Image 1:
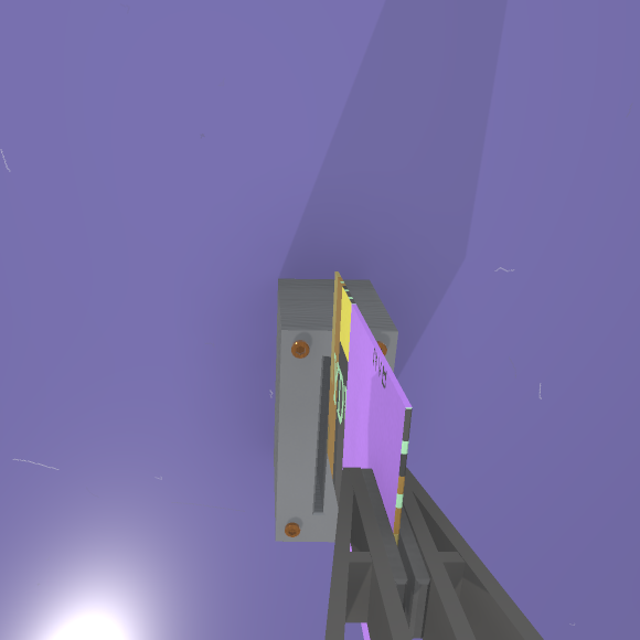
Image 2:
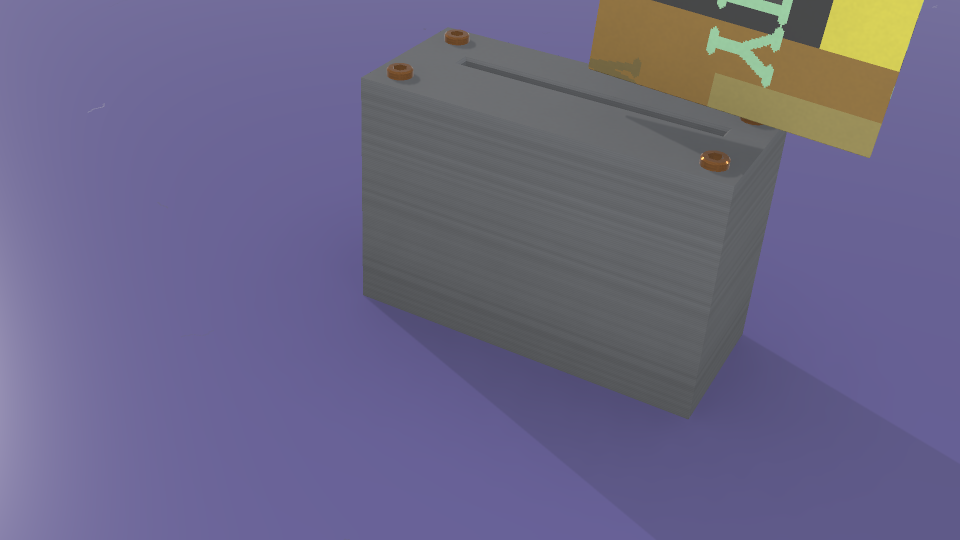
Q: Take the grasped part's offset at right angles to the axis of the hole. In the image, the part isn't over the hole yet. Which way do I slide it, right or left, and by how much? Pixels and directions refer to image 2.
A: Left, 25 mm
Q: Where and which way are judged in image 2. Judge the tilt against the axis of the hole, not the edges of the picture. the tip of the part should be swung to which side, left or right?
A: right
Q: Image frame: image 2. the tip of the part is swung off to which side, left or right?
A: left
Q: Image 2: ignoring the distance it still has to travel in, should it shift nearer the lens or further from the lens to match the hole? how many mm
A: further from the lens, 9 mm
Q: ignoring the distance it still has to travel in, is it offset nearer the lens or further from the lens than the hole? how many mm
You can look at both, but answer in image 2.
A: nearer the lens, 9 mm
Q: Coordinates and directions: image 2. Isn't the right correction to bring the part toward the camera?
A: No
